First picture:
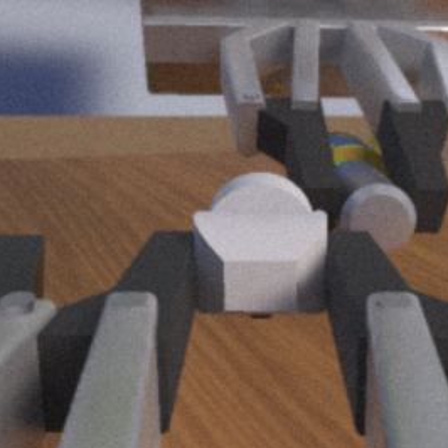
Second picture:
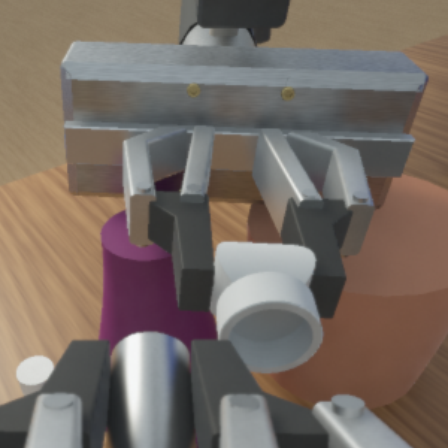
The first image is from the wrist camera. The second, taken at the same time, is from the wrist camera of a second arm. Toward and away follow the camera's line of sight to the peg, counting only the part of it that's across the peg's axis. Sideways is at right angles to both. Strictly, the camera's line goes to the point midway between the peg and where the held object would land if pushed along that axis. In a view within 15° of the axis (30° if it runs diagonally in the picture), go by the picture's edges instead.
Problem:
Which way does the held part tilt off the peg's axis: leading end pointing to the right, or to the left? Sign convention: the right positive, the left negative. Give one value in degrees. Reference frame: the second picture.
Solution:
-2
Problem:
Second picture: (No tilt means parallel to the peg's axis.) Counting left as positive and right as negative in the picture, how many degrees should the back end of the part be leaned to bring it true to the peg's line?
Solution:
2°
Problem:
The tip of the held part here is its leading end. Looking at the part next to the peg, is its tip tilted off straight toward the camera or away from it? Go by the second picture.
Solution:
Its tip is tilted off toward the camera.
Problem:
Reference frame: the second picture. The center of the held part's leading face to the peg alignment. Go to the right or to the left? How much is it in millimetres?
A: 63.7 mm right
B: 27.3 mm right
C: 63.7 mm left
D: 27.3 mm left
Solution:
D
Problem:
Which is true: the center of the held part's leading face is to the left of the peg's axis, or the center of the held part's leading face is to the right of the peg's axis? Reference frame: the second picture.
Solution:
right
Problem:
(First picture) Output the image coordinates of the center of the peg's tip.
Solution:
[380, 223]
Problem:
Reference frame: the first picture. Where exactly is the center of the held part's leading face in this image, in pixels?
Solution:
[260, 223]
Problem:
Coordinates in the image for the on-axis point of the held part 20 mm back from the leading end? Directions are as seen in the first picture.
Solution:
[260, 258]
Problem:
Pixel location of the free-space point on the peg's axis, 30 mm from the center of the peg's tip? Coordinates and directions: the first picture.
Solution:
[421, 271]
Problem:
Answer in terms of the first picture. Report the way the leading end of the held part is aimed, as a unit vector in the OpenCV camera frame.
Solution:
[0.04, -0.21, 0.98]
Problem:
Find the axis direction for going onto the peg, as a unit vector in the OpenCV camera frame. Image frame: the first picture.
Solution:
[-0.01, -0.16, 0.99]
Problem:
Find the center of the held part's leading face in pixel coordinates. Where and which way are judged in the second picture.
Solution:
[270, 339]
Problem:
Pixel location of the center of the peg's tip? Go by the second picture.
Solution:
[150, 352]
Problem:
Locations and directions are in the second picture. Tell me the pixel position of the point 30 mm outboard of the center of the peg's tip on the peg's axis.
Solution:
[150, 267]
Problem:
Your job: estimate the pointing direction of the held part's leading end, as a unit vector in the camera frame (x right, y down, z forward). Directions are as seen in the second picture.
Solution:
[-0.07, 0.63, -0.77]
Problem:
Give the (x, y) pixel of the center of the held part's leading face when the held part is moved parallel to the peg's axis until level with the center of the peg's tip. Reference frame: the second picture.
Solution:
[272, 350]
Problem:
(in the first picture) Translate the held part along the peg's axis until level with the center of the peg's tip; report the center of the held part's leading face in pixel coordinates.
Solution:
[259, 218]
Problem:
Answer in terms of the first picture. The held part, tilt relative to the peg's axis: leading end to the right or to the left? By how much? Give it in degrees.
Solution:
right, 4°
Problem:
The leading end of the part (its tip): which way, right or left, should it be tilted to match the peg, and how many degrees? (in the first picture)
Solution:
Left, 4°
